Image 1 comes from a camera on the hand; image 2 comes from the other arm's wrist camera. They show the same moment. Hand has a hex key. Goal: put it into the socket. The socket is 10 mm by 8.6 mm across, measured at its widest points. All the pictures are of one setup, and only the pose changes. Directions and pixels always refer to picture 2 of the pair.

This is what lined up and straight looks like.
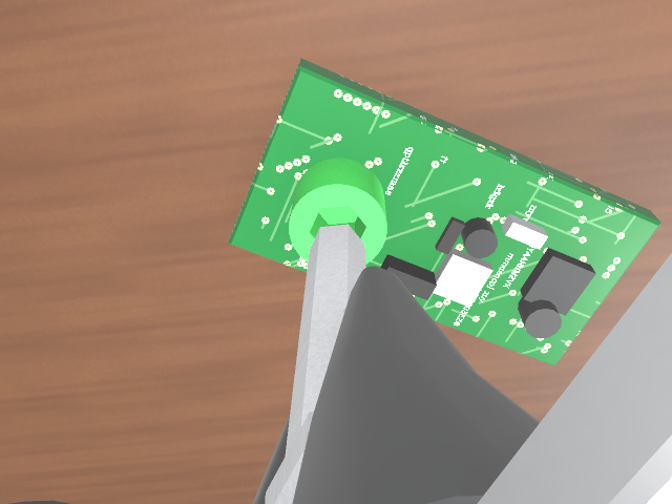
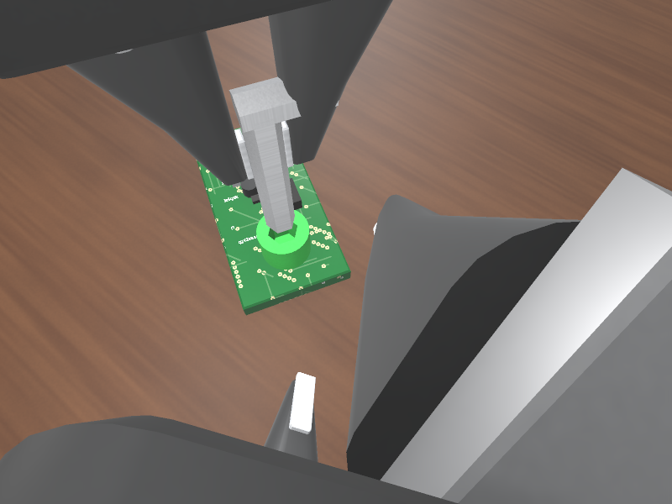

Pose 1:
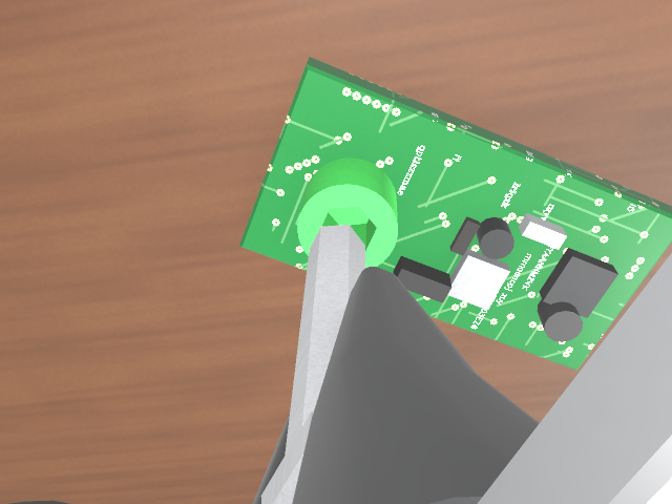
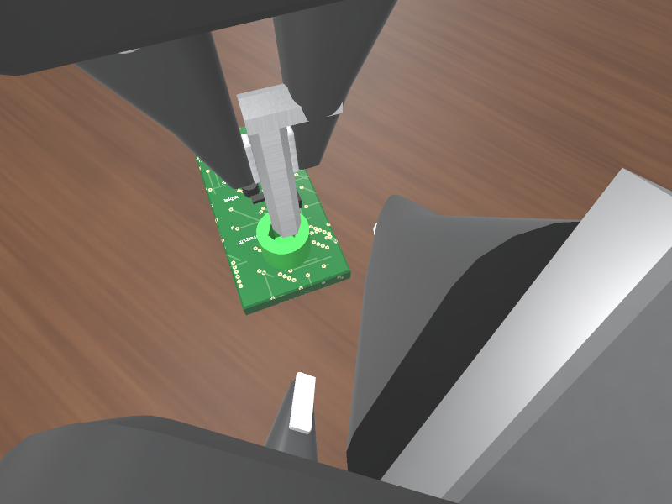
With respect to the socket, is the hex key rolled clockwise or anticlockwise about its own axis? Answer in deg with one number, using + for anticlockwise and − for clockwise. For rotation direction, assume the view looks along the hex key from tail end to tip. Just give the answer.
-4
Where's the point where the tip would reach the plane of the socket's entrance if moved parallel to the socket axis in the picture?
(288, 231)

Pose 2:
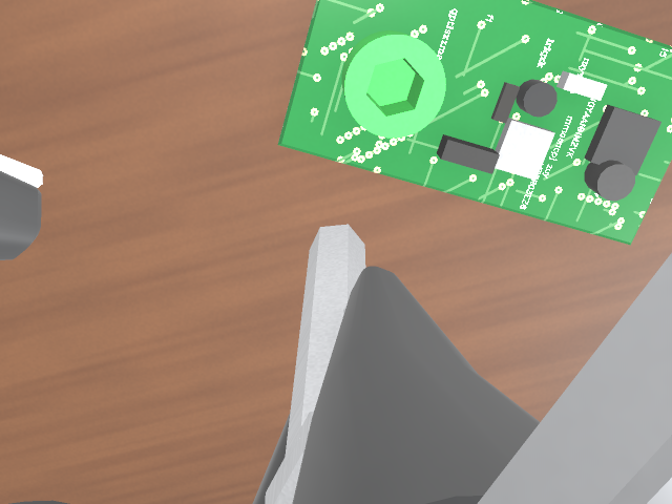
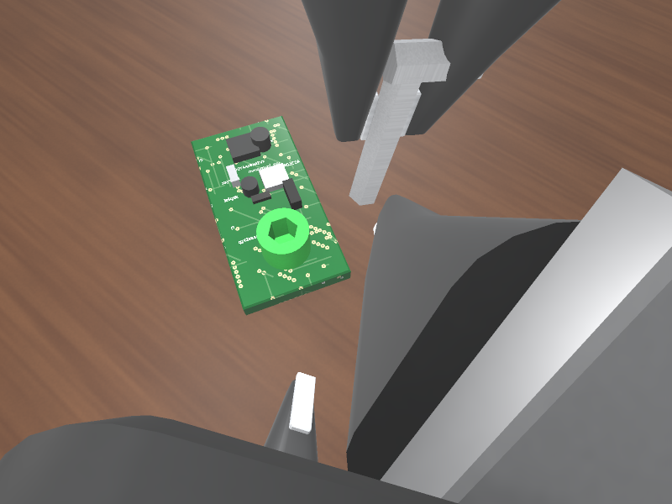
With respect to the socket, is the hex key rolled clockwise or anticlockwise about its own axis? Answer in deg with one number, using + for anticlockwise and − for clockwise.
-7
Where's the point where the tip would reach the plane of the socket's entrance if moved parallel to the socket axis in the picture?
(360, 212)
